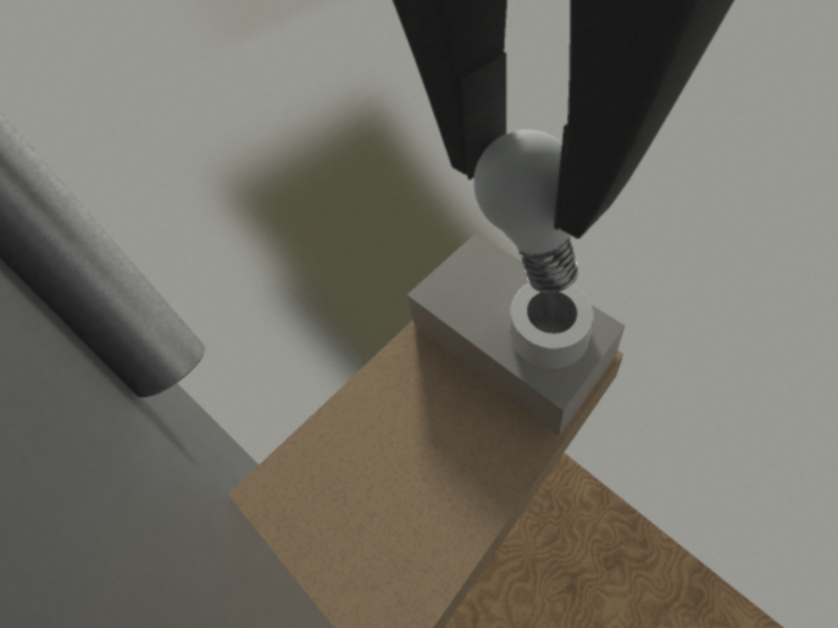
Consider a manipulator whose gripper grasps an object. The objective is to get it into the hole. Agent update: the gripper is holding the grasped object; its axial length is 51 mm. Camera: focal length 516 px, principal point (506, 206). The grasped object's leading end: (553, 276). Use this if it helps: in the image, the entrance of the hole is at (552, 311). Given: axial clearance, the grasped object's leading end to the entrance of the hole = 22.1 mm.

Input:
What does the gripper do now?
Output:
Swing the object's tail end 17° to the right and 10° toward the viewer, pivoting on its leading end. Move the object 0.7 mm to the right and 1.3 mm away from the viewer. Then slide it straight in.
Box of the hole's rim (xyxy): [526, 290, 577, 333]
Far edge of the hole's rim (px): (554, 290)
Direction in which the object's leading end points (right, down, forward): [0.26, 0.81, 0.53]
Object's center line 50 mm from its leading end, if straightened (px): (566, 157)
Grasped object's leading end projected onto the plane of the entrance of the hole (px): (549, 314)
